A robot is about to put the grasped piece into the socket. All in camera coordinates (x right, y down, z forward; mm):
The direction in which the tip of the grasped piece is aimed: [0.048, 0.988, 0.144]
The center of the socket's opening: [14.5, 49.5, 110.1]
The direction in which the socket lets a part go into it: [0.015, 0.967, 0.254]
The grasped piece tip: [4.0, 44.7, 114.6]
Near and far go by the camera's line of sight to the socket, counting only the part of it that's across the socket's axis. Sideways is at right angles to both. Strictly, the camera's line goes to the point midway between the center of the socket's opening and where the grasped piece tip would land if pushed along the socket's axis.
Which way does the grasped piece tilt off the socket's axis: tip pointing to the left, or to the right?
Right
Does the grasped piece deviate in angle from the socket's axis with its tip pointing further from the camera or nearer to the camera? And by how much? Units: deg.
Nearer, 6 degrees
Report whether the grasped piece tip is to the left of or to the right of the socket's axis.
Left
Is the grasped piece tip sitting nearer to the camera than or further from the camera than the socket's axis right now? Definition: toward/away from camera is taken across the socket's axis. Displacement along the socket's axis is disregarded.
Further
